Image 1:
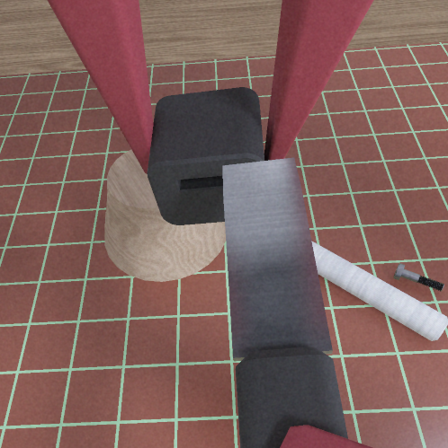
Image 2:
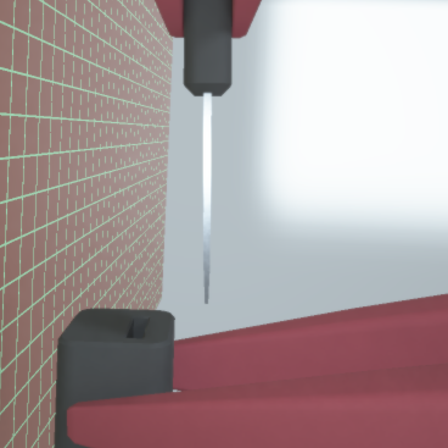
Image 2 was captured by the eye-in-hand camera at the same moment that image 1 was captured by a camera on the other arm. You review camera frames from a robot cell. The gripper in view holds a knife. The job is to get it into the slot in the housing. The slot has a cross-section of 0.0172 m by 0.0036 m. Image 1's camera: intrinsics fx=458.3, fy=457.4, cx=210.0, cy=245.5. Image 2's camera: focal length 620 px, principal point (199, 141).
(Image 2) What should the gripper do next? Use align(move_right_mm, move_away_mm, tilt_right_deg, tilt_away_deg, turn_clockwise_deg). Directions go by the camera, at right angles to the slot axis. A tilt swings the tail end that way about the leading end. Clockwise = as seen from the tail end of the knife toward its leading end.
align(-14.7, 12.1, 2, 2, -1)
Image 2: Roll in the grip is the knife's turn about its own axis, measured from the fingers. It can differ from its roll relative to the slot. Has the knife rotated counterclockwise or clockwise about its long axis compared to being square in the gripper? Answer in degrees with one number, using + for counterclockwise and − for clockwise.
0
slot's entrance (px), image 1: (212, 183)
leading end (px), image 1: (258, 162)
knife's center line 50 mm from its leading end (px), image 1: (289, 414)
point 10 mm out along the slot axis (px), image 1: (212, 214)
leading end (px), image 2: (206, 294)
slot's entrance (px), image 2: (137, 326)
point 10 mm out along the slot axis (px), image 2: (139, 282)
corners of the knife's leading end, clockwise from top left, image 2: (205, 285), (208, 285), (208, 304), (204, 303)
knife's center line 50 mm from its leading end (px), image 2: (207, 53)
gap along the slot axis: 10 mm
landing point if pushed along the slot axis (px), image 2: (205, 344)
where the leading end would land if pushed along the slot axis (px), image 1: (255, 129)
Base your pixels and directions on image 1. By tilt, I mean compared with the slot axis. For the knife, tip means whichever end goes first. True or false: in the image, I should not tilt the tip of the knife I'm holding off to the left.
True
